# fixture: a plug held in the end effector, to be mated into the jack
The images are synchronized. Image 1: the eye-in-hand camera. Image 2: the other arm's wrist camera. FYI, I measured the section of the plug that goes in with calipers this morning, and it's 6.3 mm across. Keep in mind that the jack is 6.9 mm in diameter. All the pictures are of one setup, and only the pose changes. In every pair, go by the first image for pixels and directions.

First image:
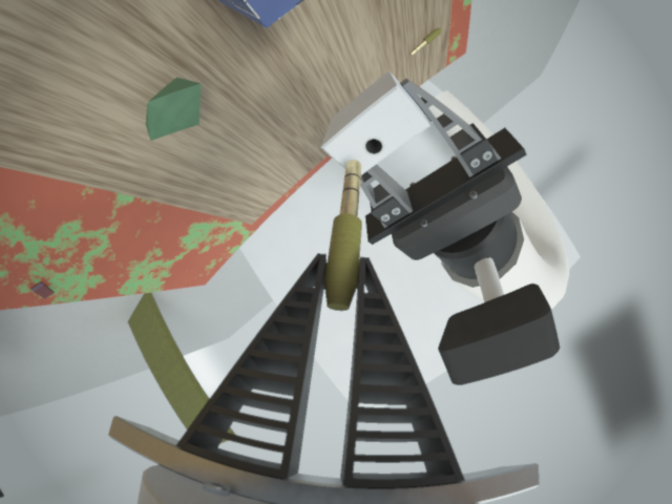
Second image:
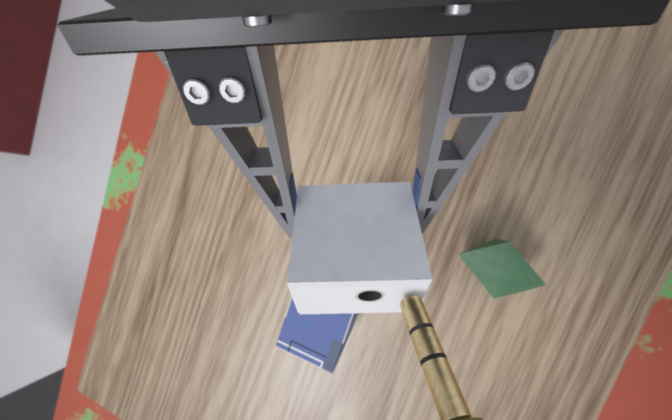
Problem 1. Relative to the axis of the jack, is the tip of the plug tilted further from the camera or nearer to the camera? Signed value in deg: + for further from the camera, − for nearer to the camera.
-13

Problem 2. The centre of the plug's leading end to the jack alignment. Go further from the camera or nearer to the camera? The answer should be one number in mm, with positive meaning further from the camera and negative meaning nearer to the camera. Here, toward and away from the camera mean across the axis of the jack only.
-7.7
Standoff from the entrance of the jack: 1.4 mm

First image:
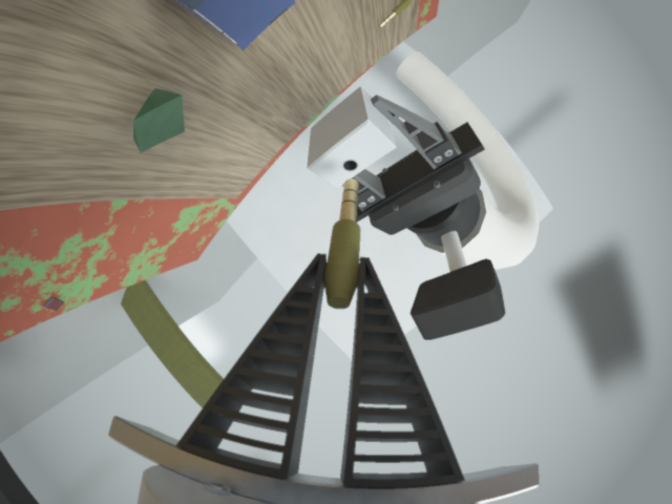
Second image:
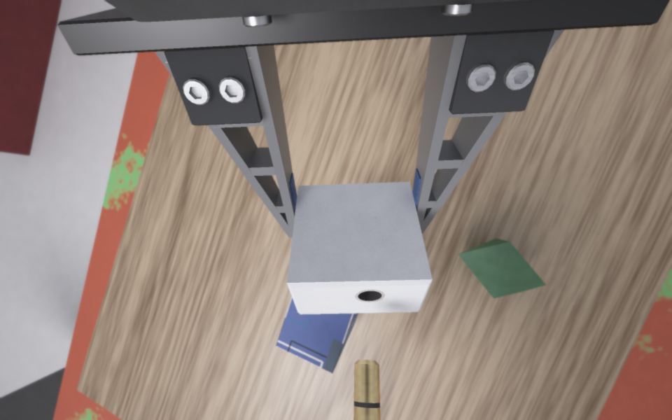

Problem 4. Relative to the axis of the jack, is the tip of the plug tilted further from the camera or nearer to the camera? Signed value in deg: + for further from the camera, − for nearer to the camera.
12

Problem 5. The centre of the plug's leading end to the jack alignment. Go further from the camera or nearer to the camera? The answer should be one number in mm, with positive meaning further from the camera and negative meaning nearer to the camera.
3.2
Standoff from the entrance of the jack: 16.2 mm
